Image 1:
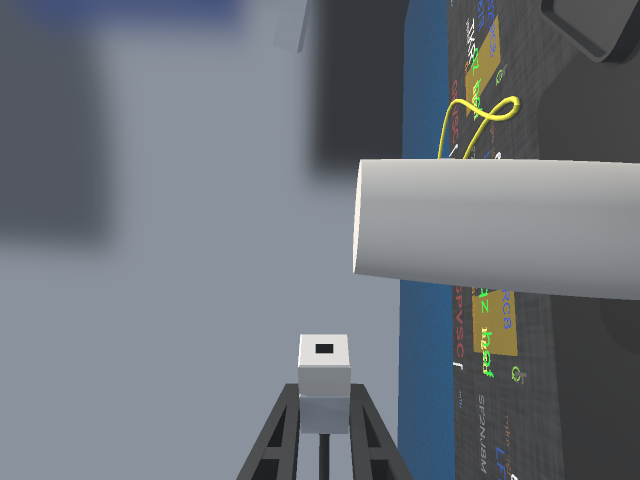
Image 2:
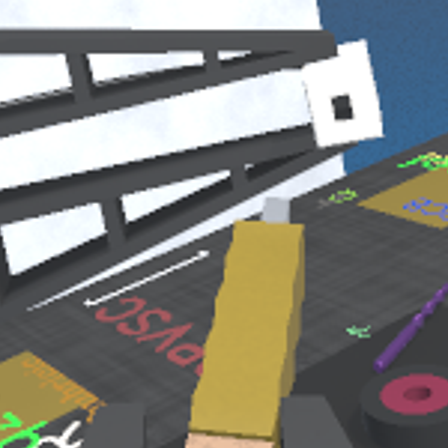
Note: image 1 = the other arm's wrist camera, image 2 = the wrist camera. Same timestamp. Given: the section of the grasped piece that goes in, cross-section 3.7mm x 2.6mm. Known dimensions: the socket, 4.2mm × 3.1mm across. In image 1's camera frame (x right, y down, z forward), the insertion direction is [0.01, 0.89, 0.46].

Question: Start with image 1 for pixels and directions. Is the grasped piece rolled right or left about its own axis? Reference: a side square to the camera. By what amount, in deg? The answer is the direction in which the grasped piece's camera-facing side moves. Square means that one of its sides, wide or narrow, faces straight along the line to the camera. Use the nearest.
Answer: 17° left
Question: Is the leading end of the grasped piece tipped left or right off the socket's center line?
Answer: left
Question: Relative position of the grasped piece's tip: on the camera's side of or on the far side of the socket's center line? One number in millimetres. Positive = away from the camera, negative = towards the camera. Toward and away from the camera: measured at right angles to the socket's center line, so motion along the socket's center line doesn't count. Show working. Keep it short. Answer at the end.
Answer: Image 1: leading end at (287, 49), socket at (324, 348)
Image 2: leading end at (277, 211), socket at (342, 107)
Let g be the gap along the axis, d the offset away from image 1's camera, and s the offset to the right in image 1
s ≈ -5.5 mm
In image 1 it looks 41.8 mm out along the axis: 0.72 g + 0.69 d + 0.03 s = 41.8
In image 2 it looks -6.9 mm across the axis (right is positive): 0.96 d + 0.27 s = -6.9
Solving: g = 63.7 mm, d = -5.6 mm
Answer: -5.6
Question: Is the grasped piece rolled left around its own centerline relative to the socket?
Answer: yes
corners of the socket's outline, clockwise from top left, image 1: (315, 344), (333, 344), (333, 353), (315, 353)
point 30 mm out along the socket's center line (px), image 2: (341, 160)
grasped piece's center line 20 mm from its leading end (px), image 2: (255, 335)
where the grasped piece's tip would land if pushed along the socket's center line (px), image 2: (300, 83)
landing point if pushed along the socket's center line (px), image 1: (300, 367)
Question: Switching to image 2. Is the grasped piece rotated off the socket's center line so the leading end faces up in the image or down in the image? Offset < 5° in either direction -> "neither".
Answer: up
